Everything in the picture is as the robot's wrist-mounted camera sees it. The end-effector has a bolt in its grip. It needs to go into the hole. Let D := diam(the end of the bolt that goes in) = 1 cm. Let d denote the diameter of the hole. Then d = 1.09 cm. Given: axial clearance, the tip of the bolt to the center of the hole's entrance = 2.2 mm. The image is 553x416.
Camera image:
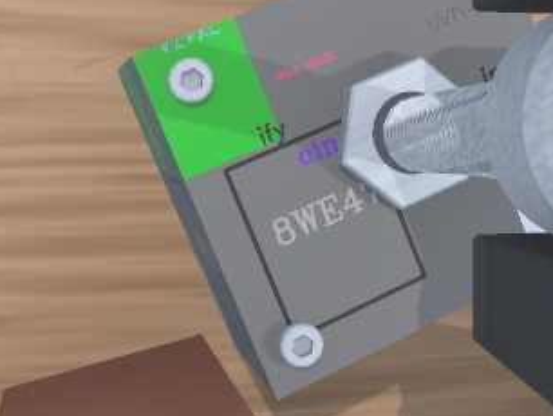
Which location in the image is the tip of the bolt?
(419, 133)
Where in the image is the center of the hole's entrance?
(412, 132)
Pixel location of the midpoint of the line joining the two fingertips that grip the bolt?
(549, 122)
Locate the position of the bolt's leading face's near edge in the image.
(383, 132)
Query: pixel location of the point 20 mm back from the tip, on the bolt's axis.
(469, 131)
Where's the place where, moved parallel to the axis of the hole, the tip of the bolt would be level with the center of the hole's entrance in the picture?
(413, 133)
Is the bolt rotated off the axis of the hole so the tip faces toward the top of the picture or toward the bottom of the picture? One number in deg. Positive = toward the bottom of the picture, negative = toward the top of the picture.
1
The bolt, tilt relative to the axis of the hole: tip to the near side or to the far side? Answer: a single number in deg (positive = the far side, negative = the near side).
4
